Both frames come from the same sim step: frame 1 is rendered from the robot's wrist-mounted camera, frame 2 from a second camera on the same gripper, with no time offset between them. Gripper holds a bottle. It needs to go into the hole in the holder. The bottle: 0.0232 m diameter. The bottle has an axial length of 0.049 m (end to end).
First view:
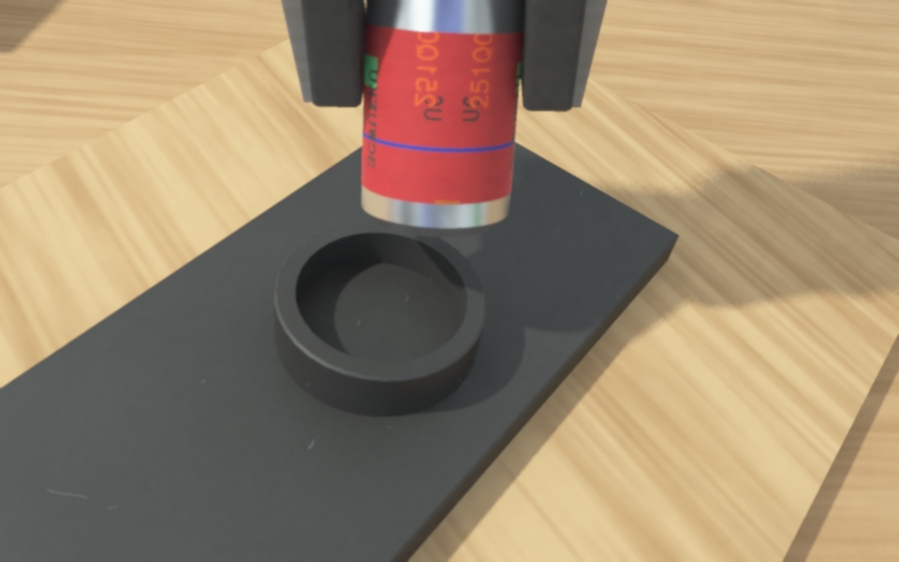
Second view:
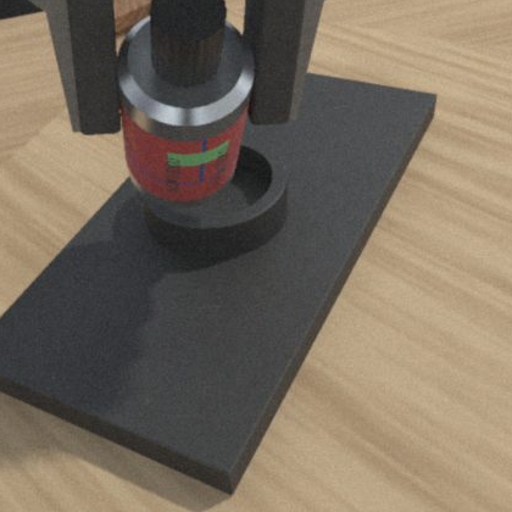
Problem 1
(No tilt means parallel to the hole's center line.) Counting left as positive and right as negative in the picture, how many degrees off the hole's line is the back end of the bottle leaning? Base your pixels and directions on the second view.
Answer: -6°

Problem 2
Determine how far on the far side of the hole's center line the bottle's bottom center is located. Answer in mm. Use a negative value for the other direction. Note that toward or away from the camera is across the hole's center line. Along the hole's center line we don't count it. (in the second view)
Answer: -7.4

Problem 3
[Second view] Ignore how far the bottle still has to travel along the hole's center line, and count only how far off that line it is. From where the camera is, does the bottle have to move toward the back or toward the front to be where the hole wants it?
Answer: back

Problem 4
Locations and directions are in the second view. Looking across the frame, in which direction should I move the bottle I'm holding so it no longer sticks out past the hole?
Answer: To the right.

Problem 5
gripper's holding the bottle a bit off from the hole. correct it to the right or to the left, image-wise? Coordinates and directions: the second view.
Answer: to the right

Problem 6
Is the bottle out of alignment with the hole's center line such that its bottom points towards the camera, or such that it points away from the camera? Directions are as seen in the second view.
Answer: away

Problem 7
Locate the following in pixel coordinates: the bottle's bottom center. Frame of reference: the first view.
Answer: (434, 218)

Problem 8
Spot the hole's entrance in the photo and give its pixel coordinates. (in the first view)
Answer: (382, 293)

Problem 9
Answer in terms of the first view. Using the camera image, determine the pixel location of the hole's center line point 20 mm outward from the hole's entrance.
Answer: (394, 201)

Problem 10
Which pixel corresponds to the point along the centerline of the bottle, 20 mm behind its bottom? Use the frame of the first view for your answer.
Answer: (441, 90)

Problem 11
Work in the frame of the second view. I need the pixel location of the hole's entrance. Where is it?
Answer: (212, 177)

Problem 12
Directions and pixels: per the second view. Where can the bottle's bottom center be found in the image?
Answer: (180, 162)

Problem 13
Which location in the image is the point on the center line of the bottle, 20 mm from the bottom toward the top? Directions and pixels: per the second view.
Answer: (183, 112)

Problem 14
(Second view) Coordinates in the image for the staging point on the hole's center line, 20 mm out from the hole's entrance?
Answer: (204, 102)

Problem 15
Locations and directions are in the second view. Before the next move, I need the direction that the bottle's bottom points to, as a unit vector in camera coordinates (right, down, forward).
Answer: [-0.03, 0.33, 0.94]

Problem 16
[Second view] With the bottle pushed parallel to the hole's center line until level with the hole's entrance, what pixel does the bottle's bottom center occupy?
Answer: (186, 201)

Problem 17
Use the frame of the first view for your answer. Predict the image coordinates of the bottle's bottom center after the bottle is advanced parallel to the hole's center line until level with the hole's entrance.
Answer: (426, 266)

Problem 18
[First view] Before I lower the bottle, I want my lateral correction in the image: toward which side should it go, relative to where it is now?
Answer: The left.

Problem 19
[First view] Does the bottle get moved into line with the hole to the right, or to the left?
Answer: left
